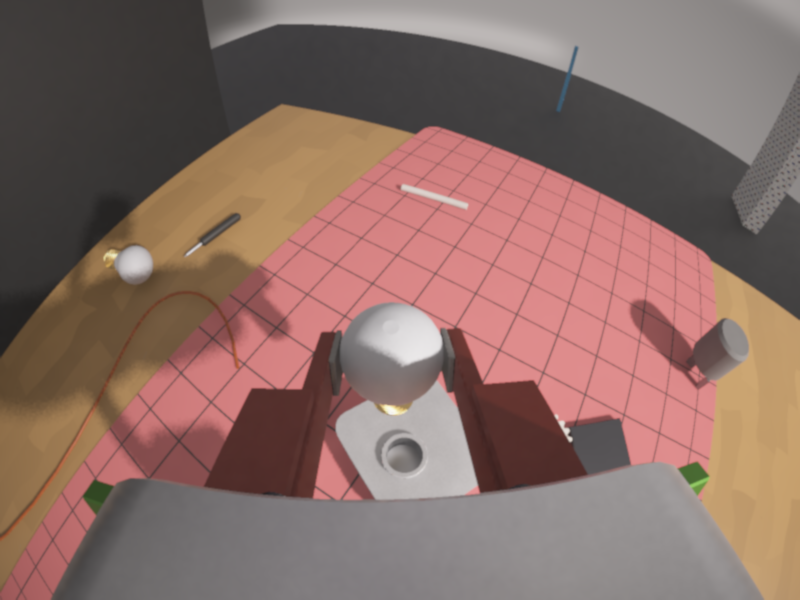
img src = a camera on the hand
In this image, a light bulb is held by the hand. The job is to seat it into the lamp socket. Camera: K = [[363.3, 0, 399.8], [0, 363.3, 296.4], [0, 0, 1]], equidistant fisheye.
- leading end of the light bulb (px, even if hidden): (393, 396)
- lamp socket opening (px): (404, 455)
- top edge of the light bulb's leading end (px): (393, 378)
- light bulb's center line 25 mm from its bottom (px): (392, 369)
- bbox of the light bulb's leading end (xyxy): [373, 378, 412, 414]
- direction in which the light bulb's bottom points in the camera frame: [-0.01, 0.59, 0.81]
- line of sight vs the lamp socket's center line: 11.6°
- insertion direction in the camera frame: [-0.04, 0.59, 0.81]
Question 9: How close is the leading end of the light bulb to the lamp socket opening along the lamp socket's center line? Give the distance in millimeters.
Can't tell exactly from nearly end-on: probably 42 to 62 mm. A look from the side would help.
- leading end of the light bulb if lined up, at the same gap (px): (410, 432)
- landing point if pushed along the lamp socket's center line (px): (390, 427)
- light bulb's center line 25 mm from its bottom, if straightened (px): (394, 369)
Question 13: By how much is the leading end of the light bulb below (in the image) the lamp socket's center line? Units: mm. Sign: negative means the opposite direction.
-14.6
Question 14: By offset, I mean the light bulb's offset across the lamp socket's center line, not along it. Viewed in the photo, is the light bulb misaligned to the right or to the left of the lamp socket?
Left
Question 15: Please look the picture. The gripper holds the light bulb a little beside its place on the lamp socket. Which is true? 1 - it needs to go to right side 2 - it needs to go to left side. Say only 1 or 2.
1
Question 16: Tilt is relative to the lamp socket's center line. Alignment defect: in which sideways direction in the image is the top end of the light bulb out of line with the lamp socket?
Left
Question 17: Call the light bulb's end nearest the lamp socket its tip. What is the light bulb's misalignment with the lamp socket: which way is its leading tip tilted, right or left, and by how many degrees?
Right, 2.0 degrees
